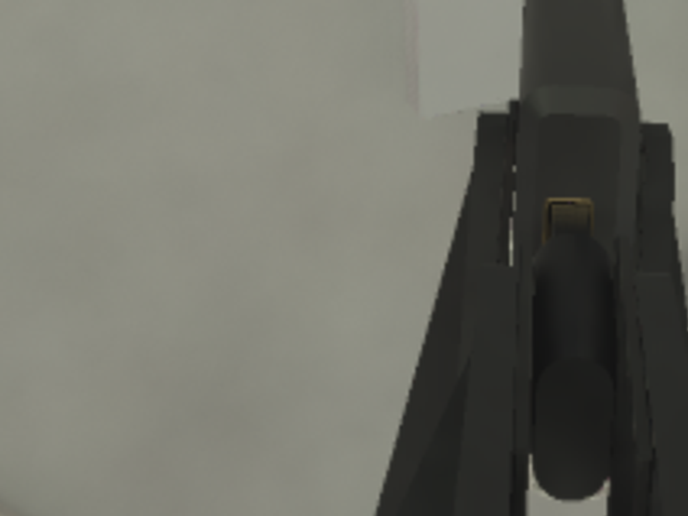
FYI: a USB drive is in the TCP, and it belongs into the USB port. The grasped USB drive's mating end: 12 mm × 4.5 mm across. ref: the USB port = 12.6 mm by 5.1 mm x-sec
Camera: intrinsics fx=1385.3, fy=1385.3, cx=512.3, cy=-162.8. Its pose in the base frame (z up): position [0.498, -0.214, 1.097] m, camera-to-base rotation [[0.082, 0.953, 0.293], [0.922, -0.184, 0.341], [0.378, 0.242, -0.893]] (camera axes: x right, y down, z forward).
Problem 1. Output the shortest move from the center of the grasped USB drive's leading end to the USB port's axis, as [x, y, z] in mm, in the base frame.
[0.0, -0.2, -0.1]
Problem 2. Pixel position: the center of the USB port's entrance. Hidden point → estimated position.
[566, 249]
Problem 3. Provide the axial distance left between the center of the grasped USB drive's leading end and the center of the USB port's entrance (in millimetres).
0.2
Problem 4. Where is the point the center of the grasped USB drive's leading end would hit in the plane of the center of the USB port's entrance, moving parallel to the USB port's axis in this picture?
[568, 249]
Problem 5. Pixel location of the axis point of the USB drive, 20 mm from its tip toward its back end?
[570, 349]
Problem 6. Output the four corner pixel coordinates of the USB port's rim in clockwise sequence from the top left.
[548, 200], [590, 202], [585, 297], [543, 295]
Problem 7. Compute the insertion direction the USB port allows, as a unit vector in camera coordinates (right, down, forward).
[0.03, -0.23, 0.97]
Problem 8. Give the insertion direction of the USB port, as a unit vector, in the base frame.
[0.07, 0.40, -0.92]
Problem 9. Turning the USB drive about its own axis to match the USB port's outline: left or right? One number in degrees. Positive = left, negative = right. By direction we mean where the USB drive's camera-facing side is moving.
0
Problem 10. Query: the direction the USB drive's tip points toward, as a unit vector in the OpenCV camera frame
[0.03, -0.23, 0.97]
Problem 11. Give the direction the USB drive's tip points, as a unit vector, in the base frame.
[0.06, 0.40, -0.92]
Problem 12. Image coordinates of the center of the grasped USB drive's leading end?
[568, 249]
